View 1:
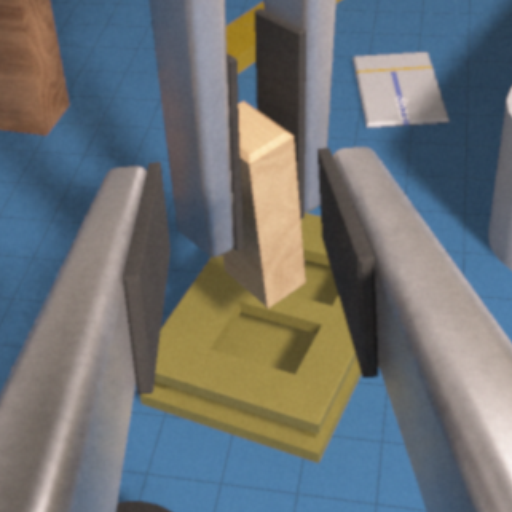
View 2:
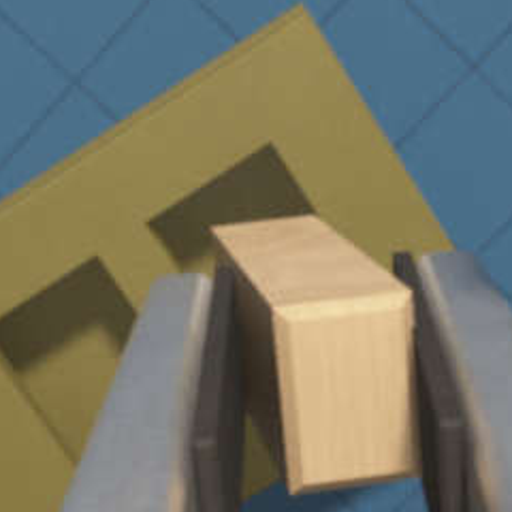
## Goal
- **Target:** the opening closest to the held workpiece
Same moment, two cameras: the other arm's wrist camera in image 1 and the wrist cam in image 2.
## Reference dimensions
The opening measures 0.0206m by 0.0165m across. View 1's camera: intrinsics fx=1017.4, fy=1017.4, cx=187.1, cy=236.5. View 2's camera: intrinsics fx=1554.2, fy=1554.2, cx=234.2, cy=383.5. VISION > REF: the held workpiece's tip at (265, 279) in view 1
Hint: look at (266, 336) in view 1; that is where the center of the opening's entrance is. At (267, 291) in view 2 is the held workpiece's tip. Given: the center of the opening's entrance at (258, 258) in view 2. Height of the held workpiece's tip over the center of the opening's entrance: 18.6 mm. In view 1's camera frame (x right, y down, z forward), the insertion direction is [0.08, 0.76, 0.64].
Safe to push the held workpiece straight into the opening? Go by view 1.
No. Tilt the held workpiece's tail end 3° right and 7° away from the camera, pivoting on its tip. Turn it 28° counterclockwise, as seen from its tail end. Then push it straight in.
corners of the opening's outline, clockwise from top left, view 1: (240, 301), (322, 324), (295, 374), (209, 348)
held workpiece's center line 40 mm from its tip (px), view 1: (247, 139)
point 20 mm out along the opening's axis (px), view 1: (263, 271)
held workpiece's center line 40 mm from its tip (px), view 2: (345, 387)
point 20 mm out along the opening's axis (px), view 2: (264, 305)
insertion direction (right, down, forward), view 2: [-0.02, -0.31, 0.95]
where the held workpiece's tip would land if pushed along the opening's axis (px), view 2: (261, 248)
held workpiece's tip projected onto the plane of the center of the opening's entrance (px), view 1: (268, 340)
